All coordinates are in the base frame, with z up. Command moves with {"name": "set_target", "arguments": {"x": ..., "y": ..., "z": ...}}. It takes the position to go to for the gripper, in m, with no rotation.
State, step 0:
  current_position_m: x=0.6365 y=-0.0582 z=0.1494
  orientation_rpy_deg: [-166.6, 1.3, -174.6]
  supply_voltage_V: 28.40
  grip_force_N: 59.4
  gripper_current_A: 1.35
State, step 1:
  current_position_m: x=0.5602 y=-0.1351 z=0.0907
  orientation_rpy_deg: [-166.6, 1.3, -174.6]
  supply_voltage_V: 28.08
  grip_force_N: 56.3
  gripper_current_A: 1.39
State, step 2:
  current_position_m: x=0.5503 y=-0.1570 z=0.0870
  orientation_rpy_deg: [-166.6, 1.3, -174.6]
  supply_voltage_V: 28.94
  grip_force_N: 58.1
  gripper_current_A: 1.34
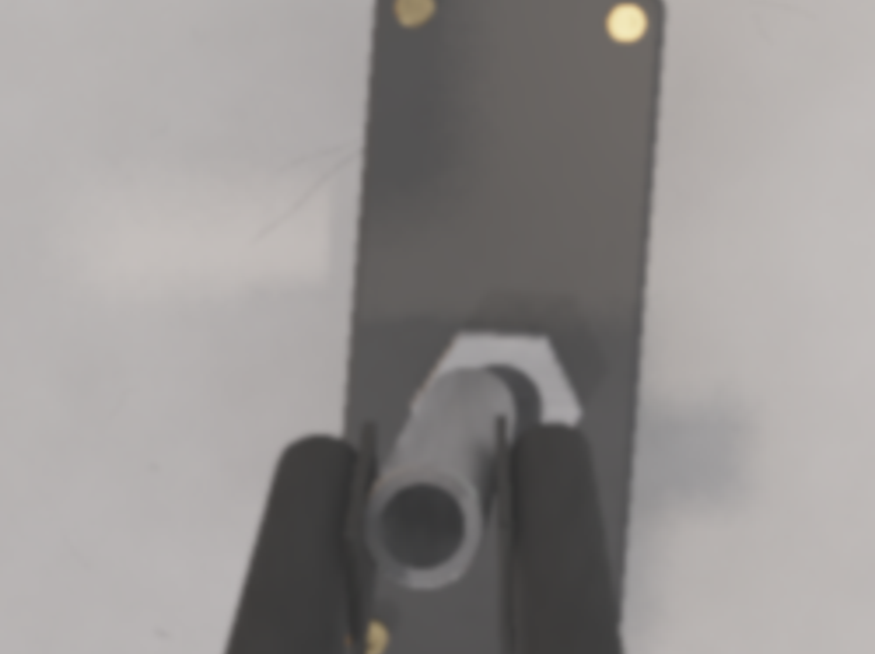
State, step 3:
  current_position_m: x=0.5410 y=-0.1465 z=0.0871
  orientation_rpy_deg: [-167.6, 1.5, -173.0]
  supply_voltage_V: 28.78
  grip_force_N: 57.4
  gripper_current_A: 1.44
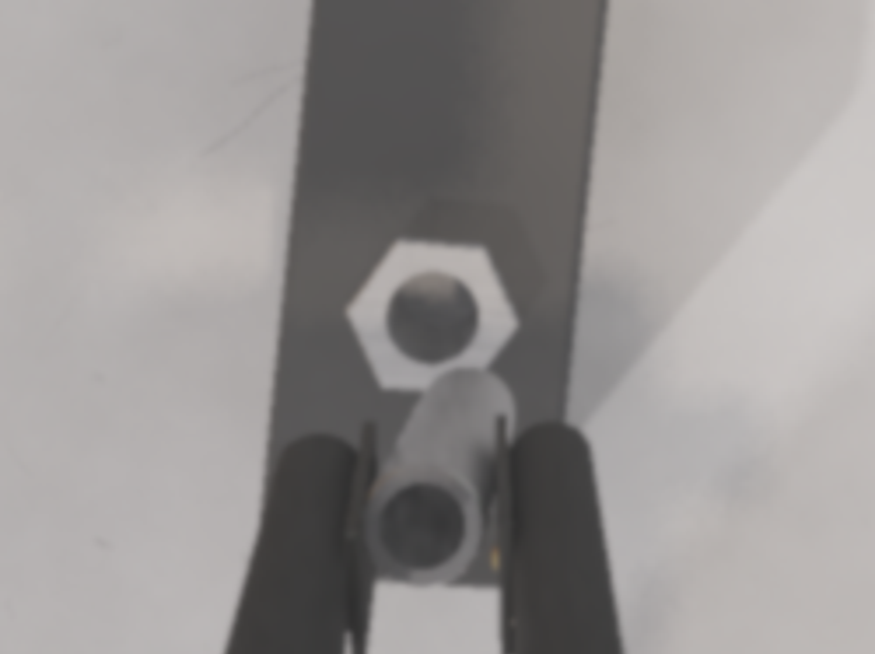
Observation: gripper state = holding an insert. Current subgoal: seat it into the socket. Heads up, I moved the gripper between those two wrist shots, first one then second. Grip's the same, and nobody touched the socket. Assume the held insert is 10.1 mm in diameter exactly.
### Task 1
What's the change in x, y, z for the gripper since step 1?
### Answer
x=-0.0192 y=-0.0114 z=-0.0036

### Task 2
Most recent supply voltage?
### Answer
28.78 V

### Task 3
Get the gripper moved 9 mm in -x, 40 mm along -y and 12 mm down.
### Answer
{"name": "set_target", "arguments": {"x": 0.5320, "y": -0.1865, "z": 0.0751}}
